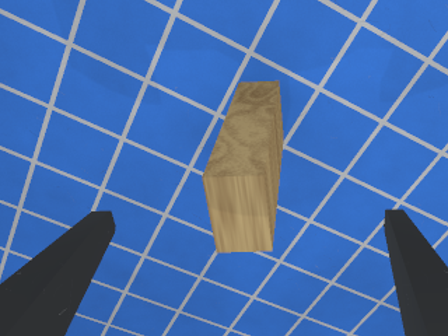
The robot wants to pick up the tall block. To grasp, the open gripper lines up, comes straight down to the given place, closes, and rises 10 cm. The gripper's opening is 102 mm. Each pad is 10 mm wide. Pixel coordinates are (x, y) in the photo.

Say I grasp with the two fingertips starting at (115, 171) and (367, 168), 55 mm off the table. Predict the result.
It's held firmly, and lifts cleanly.
